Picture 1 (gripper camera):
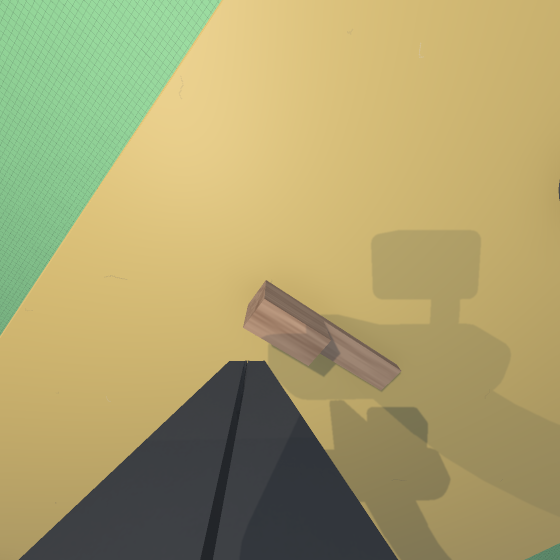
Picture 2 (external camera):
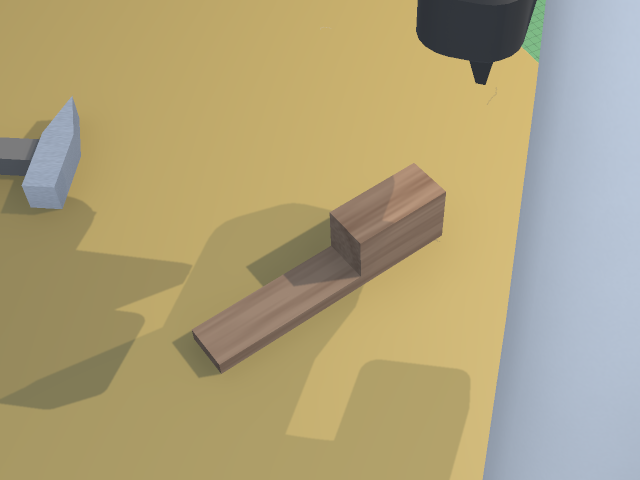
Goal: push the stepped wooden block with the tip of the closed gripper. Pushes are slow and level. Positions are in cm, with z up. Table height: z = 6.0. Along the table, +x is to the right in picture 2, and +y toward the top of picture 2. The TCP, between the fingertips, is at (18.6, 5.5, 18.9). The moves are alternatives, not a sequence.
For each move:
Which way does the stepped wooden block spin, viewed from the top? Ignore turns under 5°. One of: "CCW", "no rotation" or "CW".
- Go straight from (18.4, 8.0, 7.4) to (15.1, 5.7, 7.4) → no rotation
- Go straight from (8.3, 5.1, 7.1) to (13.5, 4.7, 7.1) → CW
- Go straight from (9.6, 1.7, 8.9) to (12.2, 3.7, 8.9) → no rotation
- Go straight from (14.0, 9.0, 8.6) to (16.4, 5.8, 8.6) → CW
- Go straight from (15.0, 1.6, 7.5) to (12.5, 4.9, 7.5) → CCW
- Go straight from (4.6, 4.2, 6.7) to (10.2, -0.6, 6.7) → CCW
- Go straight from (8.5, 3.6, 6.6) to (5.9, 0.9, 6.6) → no rotation
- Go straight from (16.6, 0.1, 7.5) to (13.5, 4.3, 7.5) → CCW
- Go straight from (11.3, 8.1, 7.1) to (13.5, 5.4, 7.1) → CW
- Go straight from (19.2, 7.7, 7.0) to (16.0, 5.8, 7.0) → no rotation
